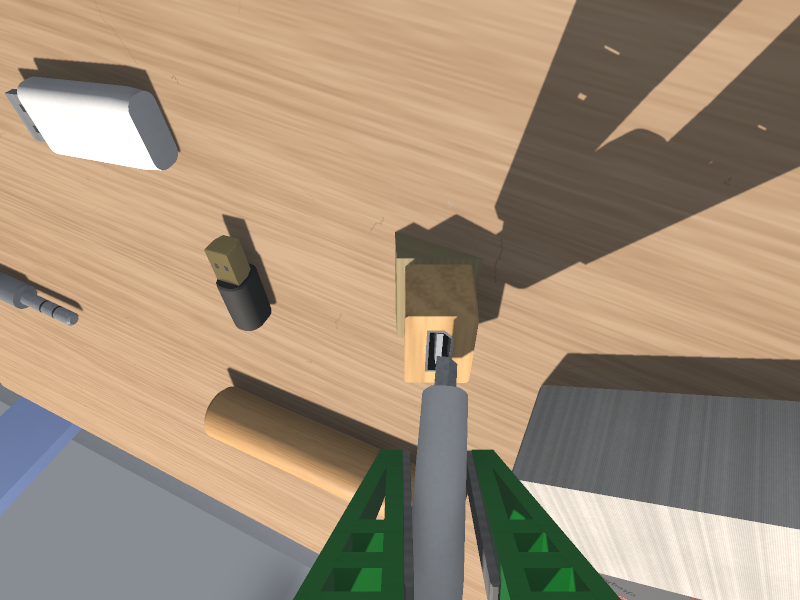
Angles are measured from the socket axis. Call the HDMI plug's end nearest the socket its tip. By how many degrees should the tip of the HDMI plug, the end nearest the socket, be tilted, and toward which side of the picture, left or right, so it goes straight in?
6° to the left
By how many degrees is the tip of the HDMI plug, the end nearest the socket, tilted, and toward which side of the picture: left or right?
6° to the right
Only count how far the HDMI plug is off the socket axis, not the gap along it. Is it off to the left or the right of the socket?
right
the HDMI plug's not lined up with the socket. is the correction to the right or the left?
to the left
